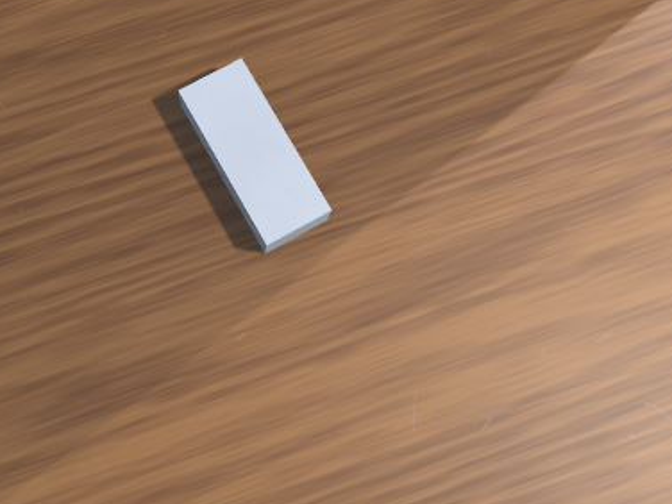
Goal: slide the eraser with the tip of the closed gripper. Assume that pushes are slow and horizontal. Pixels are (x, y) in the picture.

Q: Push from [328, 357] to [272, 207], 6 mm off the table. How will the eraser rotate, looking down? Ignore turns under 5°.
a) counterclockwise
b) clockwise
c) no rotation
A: c

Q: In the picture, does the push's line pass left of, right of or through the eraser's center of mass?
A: Through it

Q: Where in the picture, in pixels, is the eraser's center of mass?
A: [253, 155]

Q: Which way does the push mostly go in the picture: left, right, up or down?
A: up
